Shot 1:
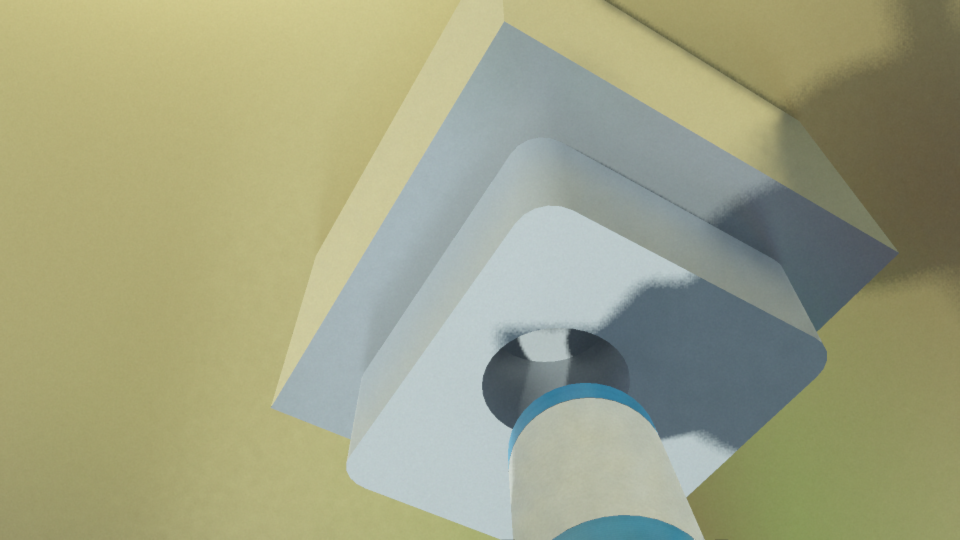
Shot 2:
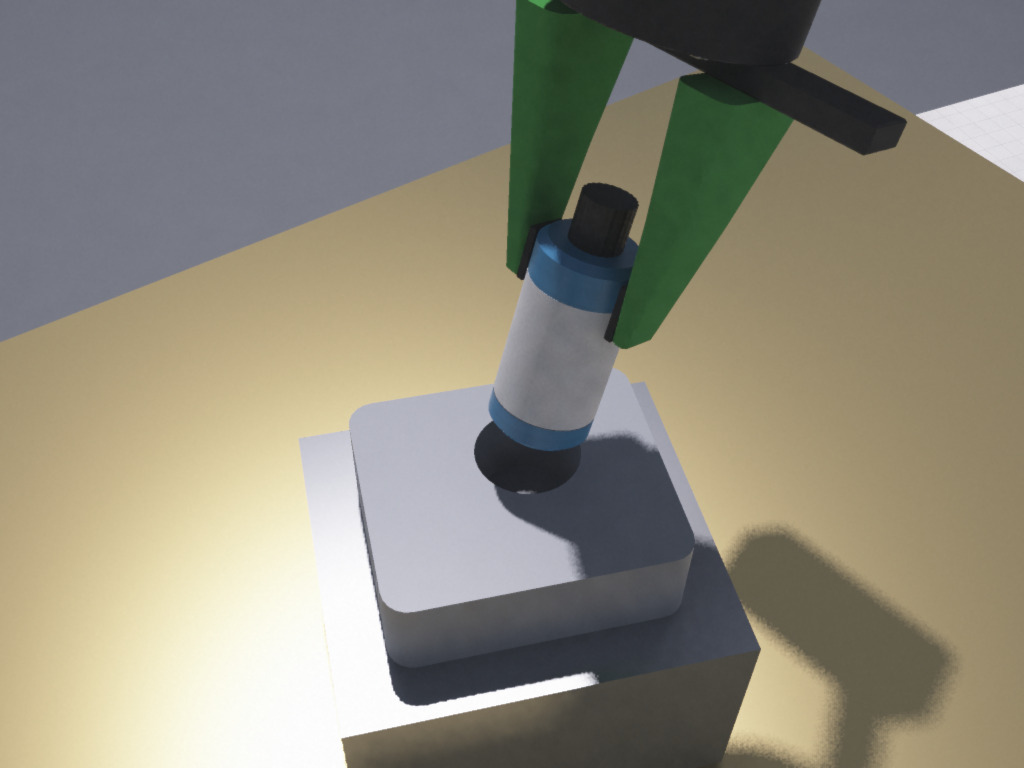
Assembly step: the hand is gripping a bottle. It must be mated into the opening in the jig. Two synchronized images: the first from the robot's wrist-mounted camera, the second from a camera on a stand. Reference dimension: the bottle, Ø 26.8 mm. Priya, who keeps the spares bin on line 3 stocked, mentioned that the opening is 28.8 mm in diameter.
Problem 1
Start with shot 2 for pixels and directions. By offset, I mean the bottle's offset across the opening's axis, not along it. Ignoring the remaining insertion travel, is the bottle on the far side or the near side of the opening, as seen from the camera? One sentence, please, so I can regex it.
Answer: It is on the near side.

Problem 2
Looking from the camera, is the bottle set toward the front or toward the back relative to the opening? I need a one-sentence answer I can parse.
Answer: It is set toward the front.

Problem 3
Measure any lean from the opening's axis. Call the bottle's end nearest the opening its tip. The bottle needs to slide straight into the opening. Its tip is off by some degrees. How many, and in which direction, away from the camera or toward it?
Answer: 13 degrees, toward the camera.

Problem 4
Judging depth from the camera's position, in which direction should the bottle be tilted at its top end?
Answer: Toward the camera's position

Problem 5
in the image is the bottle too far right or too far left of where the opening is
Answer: too far right
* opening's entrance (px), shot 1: (555, 385)
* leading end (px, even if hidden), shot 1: (581, 446)
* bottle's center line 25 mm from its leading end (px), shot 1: (601, 527)
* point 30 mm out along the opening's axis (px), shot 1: (569, 510)
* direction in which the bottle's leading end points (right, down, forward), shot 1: [0.00, -0.28, 0.96]
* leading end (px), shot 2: (537, 422)
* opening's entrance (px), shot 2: (527, 451)
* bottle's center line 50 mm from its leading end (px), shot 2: (591, 253)
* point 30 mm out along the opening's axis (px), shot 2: (531, 374)
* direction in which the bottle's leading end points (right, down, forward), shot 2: [-0.24, 0.80, 0.55]
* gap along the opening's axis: 15.3 mm
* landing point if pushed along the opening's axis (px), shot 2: (535, 460)
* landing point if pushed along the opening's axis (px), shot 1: (574, 388)
